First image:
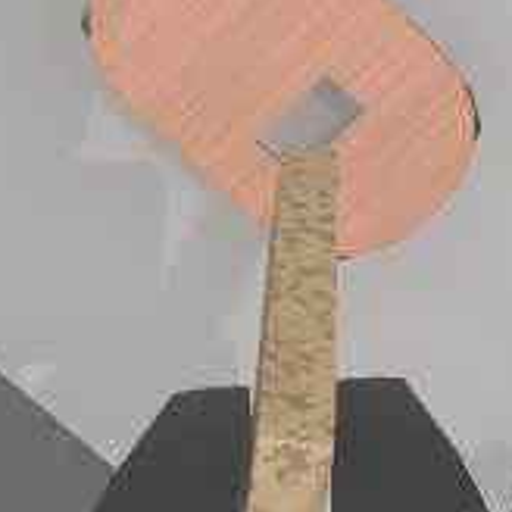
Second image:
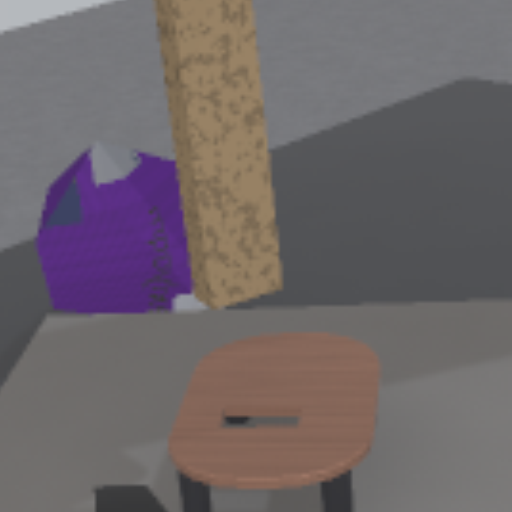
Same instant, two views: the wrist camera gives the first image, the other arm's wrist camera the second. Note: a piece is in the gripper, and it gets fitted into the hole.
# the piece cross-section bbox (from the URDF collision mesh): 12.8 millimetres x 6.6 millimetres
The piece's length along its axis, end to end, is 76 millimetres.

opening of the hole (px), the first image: (310, 125)
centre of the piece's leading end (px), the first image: (303, 195)
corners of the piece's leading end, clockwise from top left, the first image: (284, 142), (338, 150), (322, 247), (269, 239)
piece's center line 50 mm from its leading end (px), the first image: (293, 375)
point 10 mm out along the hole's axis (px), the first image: (310, 149)
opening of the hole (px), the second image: (260, 416)
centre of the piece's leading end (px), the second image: (238, 294)
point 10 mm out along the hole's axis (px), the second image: (255, 364)
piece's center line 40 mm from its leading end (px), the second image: (208, 50)
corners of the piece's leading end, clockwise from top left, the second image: (194, 299), (263, 278), (282, 289), (212, 311)
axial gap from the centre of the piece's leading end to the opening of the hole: 23.0 mm
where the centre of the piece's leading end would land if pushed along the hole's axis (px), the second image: (250, 418)
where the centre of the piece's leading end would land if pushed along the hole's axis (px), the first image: (304, 136)
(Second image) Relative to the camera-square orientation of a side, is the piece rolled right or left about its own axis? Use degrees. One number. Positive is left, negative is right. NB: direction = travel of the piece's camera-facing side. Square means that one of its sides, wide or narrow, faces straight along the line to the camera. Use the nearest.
-25
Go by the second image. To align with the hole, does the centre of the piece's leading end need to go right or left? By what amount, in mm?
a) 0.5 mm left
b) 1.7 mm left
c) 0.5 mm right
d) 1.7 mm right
d
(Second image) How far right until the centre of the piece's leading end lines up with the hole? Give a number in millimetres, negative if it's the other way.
1.7
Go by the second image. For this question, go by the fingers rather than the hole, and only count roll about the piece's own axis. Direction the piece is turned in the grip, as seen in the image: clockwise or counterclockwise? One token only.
clockwise
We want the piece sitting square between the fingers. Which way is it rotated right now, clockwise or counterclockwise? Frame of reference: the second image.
Right now it's rotated clockwise, by 12°.
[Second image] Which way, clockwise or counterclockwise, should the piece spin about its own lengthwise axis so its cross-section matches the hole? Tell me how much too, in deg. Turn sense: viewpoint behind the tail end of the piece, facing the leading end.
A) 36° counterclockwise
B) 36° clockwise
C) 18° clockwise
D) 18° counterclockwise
B
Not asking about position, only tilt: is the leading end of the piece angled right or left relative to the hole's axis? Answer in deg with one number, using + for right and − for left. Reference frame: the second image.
1
